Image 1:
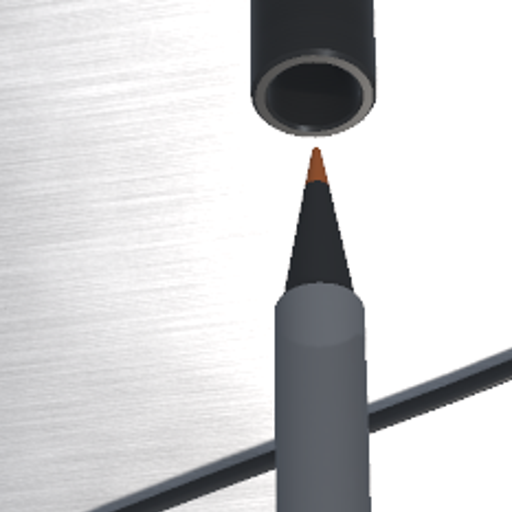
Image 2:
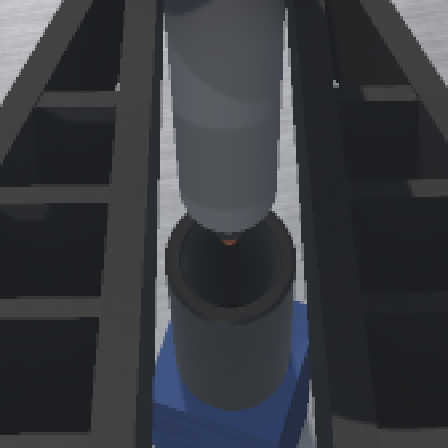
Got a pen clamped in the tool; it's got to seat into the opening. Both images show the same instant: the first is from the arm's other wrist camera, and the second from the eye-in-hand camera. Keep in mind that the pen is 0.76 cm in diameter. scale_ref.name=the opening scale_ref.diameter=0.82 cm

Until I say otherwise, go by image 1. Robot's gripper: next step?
It's lined up and straight, so guide it straight in.
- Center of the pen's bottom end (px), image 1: [316, 150]
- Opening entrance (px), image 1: [314, 97]
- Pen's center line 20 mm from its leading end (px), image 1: [319, 334]
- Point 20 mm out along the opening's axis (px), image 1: [317, 276]
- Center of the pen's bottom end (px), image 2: [229, 241]
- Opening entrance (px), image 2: [230, 259]
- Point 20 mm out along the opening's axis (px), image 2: [229, 196]
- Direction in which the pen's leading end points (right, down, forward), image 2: [0.03, 0.41, 0.91]
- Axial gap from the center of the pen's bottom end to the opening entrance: 0.0061 m
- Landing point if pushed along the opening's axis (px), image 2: [229, 259]
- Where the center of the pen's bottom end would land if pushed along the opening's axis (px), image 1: [315, 97]
